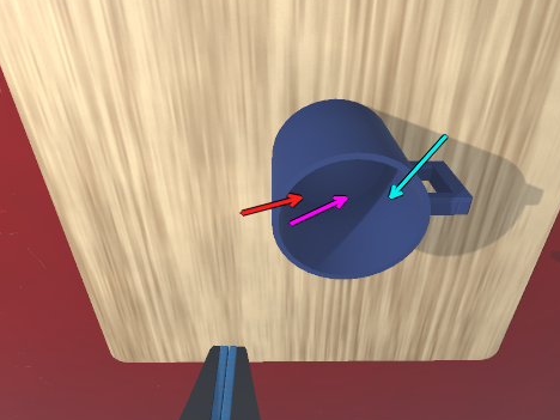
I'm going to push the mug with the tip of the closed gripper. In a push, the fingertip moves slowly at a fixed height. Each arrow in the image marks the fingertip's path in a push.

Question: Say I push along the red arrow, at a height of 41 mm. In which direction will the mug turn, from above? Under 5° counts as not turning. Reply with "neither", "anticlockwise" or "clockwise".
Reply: neither
